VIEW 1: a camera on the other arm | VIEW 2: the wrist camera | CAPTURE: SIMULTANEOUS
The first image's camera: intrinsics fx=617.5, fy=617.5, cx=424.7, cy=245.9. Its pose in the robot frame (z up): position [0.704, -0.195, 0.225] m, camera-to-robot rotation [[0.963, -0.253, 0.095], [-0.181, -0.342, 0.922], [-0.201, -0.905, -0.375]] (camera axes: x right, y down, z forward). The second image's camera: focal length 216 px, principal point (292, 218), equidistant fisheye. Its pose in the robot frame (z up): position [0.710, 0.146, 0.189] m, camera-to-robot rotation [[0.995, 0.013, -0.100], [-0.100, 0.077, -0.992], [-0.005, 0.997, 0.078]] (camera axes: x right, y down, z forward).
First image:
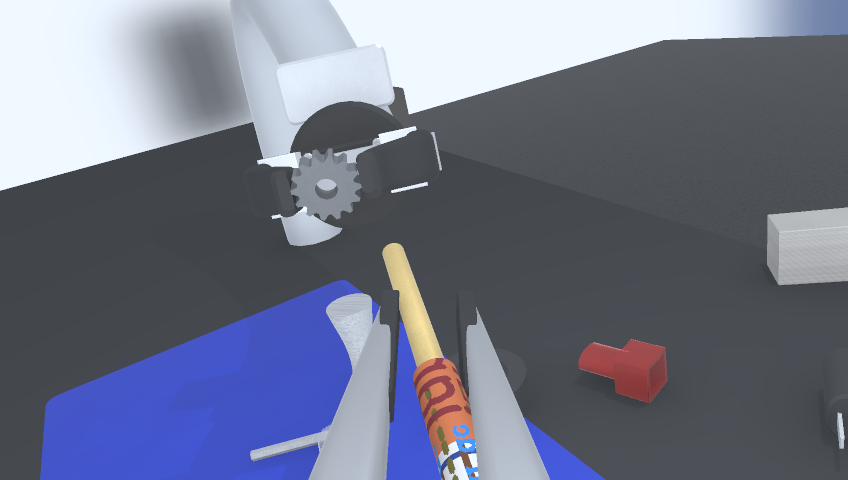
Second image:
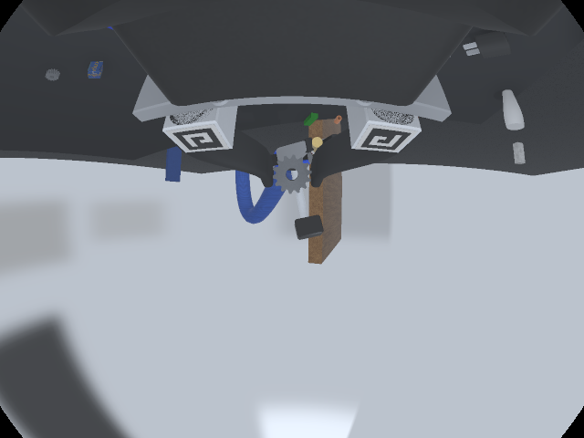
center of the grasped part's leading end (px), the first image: (326, 189)
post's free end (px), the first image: (393, 252)
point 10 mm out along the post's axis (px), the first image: (388, 238)
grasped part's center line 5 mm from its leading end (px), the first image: (326, 183)
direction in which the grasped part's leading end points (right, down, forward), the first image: [0.11, 0.51, -0.85]
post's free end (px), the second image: (317, 142)
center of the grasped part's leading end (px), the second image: (292, 174)
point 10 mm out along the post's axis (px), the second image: (317, 140)
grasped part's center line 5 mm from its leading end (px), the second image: (292, 174)
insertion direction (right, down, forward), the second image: [0.10, -0.24, 0.96]
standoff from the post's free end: 1.47 cm
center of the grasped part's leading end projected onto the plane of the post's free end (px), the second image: (294, 173)
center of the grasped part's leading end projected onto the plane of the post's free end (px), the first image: (330, 208)
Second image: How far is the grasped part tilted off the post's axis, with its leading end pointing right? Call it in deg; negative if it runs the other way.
-6
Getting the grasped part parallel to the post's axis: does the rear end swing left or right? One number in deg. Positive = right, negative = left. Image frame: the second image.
-6
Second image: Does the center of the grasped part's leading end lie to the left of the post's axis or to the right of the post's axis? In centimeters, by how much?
left, 1.61 cm
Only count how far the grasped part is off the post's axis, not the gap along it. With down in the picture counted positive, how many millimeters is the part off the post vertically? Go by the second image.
22.1 mm
